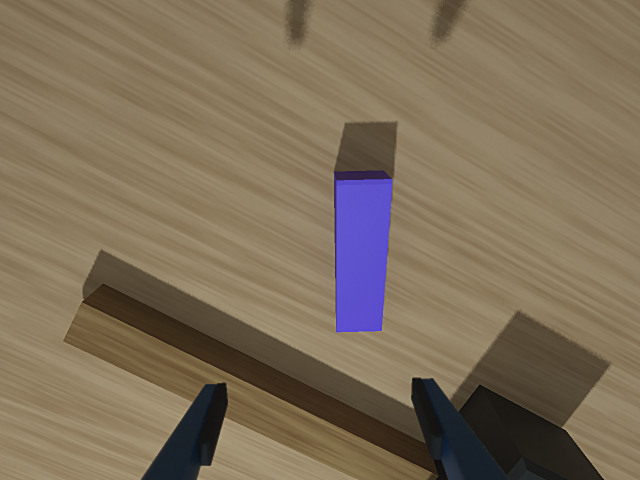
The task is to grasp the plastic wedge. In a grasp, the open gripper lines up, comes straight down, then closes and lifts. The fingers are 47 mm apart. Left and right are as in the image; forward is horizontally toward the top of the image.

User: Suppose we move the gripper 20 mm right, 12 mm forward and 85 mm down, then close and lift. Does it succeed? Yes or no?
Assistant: No
